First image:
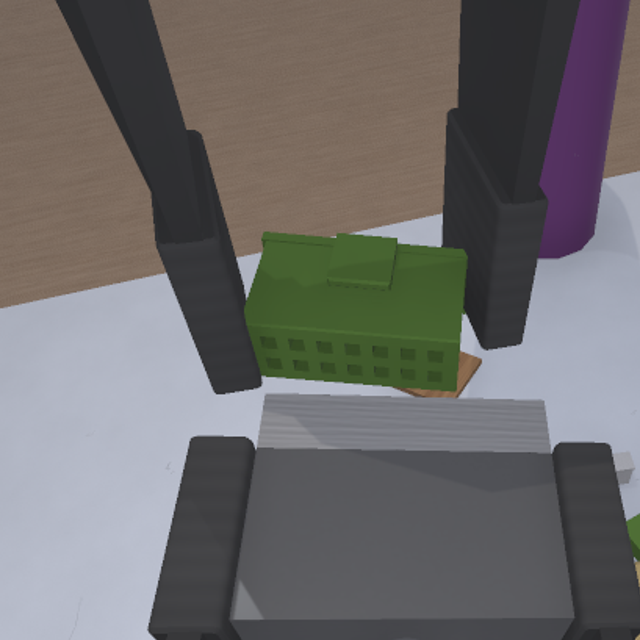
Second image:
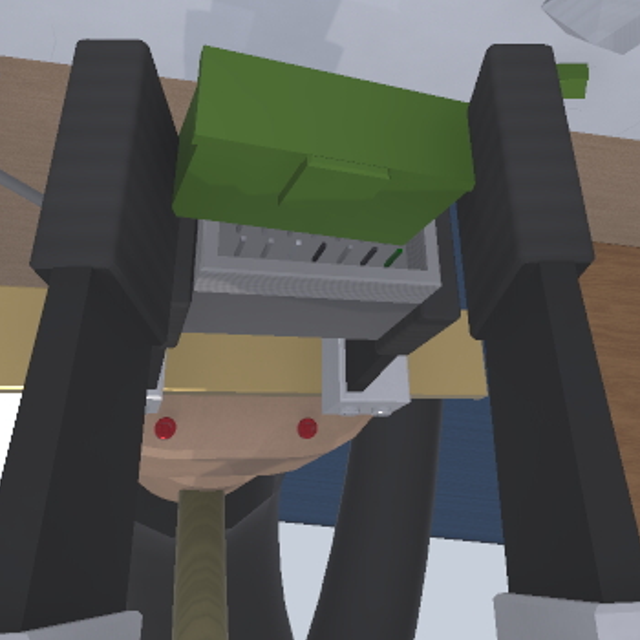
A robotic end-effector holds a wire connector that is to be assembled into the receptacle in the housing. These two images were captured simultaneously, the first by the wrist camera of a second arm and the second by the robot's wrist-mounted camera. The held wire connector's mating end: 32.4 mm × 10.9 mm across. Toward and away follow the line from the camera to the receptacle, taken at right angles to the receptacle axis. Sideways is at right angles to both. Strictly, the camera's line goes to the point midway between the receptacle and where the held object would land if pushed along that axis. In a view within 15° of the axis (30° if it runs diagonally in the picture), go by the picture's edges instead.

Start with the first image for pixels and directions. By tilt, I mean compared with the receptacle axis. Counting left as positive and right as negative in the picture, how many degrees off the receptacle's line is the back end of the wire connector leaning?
-5°
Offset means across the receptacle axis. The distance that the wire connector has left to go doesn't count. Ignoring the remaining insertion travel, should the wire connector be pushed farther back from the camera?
Yes.
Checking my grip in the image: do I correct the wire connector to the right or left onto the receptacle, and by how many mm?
Right, 8.4 mm
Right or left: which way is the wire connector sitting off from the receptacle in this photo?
left
